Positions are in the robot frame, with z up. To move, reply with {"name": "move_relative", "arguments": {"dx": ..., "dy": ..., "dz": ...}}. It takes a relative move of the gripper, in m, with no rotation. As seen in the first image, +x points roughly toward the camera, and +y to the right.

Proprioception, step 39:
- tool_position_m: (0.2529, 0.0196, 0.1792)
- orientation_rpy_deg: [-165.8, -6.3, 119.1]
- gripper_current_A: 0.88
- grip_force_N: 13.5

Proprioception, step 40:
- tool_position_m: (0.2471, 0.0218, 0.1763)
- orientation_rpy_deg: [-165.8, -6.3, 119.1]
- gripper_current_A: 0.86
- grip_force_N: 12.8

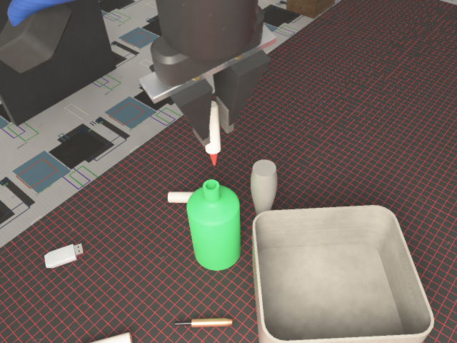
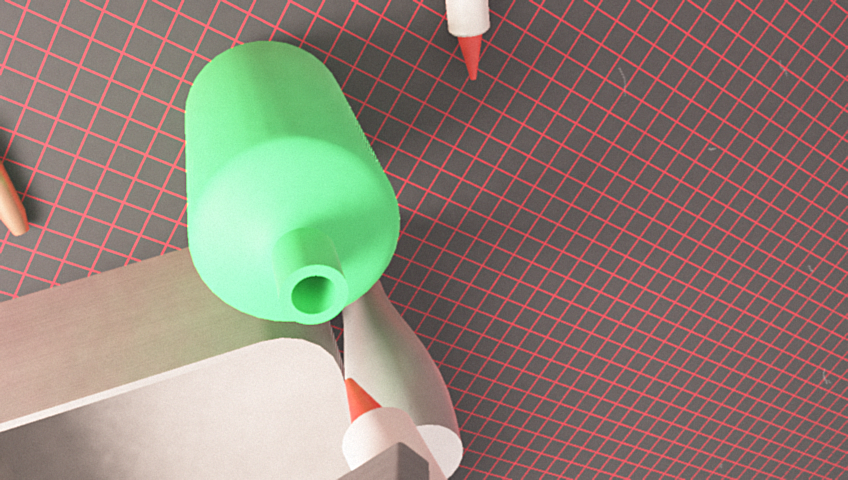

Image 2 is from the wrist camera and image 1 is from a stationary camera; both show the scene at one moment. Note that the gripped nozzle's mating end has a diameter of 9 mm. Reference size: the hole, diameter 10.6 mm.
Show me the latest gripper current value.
0.86 A
